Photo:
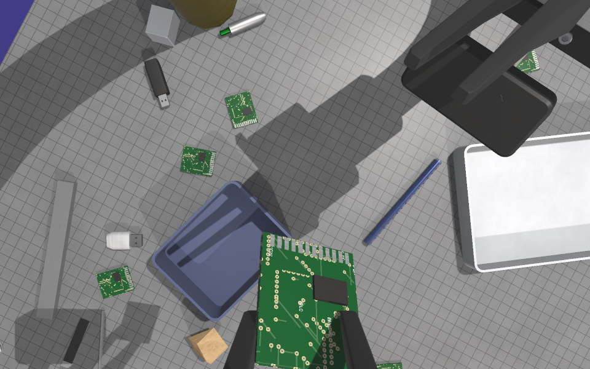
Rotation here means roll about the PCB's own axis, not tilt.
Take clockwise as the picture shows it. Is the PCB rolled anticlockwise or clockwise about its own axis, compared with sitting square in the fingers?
Clockwise

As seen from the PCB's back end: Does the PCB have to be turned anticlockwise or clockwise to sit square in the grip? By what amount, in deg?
Anticlockwise, 25 degrees

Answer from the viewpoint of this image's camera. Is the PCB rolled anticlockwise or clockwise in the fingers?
Clockwise
